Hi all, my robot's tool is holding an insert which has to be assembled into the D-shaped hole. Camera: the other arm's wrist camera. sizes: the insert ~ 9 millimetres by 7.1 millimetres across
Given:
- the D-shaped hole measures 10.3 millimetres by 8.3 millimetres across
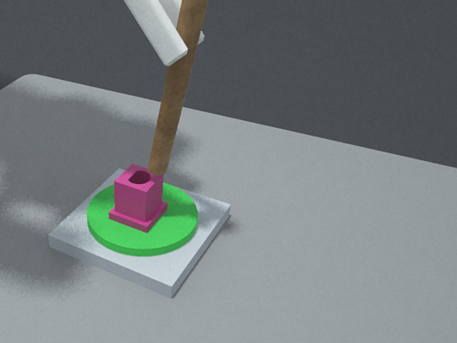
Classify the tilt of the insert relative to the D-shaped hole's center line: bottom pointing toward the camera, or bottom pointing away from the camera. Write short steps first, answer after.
If it were straight, the insert would be seen about 57° from end-on
It's seen about 53° from end-on
Its top leans 57 - 53 = 4° toward the camera, so its bottom points away from the camera
So: away

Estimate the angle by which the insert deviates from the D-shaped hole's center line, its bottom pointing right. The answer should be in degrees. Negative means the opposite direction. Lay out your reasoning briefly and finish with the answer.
Bottom at (156,168)
50 mm back along its center line: (181,55)
If it were straight, that would be at (162,49)
The difference has a component of 19.0 px right
At about 2.86 px/mm, that's 19.0 / 2.86 = 6.6 mm
Its top leans asin(6.6 / 50) = 8° that way, so its bottom points left
So: -8

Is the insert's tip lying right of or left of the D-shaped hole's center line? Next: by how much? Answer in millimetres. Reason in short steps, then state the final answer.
Bottom at (156,168), D-shaped hole at (139,177)
Gap along the axis ≈ 4.6 mm
Pushed straight in, it lands at (156,177)
Its miss has a component of 17.1 px right
Scale that way ≈ 2.35 px/mm
Offset = 17.1 / 2.35 = 7.3 mm
So: right, 7.3 mm

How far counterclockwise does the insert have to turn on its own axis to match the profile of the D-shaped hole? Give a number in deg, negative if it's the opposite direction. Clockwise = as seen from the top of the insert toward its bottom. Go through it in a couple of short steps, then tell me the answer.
Across its bottom, its midline runs from (149,165) to (164,172)
Matched to the D-shaped hole, that would run from (149,165) to (164,172)
So it's rolled about 0°
So: 0
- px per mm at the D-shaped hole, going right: 2.3
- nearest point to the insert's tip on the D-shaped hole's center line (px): (139,168)
